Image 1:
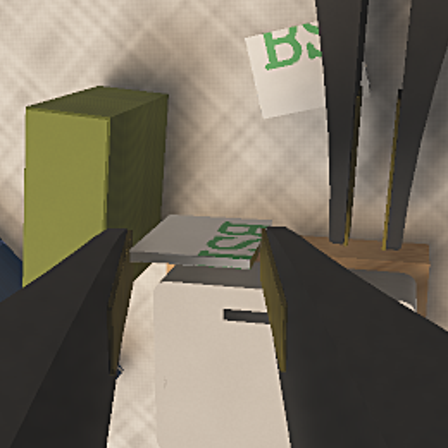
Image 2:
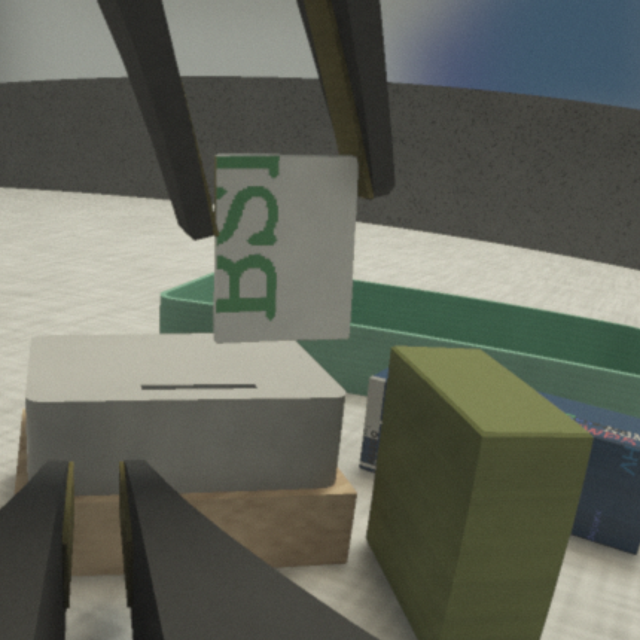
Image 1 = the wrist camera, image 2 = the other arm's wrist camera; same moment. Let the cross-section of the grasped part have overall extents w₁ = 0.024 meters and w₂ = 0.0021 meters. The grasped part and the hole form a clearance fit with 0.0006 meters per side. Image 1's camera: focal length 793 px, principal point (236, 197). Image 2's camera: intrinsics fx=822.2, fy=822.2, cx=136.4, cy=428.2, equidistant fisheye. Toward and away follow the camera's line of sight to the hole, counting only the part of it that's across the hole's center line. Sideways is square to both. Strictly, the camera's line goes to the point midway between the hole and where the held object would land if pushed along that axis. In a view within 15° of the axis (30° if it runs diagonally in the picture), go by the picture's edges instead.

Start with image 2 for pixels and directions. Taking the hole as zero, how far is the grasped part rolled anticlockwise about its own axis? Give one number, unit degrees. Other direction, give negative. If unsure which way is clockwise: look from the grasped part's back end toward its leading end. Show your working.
Across its leading end, its midline runs from (214, 342) to (347, 337)
Matched to the hole, that would run from (214, 342) to (347, 337)
So it's rolled about 0°
So: 0
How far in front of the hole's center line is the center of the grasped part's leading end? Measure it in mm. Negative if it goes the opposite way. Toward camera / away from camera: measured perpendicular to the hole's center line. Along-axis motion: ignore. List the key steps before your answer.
Image 2: leading end at (282, 339), hole at (199, 386)
Image 1: leading end at (220, 221), hole at (269, 318)
Let g be the gap along the axis, d the offset away from image 2's camera, and s the offset to the right in image 2
s ≈ 15.4 mm
In image 2 it looks 8.9 mm out along the axis: 0.95 g + 0.32 d - 0.01 s = 8.9
In image 1 it looks -15.5 mm out along the axis: 0.42 g + 0.9 d + 0.13 s = -15.5
Solving: g = 19.1 mm, d = -28.4 mm
So: 28.4
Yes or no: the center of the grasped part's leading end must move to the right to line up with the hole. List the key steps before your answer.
Leading end at (282, 339), hole at (199, 386)
Gap along the axis ≈ 19.2 mm
Pushed straight in, it lands at (274, 441)
Its miss has a component of 77.6 px to the right
Scale that way ≈ 5.04 px/mm
Offset = 77.6 / 5.04 = 15.4 mm
So: No
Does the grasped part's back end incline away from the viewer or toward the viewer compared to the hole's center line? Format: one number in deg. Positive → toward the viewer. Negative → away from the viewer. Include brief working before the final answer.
If it were straight, the grasped part would be seen about 75° from end-on
It's seen about 72° from end-on
Its back end leans 75 - 72 = 3° toward the viewer, so its leading end points away from the viewer
So: 3
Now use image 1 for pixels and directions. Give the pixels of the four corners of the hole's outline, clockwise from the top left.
(222, 308), (318, 317), (317, 328), (222, 320)
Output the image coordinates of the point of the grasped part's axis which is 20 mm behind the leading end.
(202, 244)
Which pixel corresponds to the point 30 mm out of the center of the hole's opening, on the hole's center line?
(246, 370)
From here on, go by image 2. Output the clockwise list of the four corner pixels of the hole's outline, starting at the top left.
(140, 385), (254, 383), (258, 388), (141, 390)
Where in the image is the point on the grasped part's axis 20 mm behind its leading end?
(286, 226)
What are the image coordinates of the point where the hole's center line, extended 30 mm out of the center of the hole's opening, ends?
(204, 248)
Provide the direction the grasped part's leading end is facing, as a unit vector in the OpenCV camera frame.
[0.02, 0.91, 0.41]
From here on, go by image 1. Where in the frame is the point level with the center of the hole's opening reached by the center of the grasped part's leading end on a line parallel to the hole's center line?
(238, 200)
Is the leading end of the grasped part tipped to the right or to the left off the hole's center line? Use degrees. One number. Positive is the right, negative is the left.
-1
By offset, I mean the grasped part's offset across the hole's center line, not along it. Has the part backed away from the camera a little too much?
No
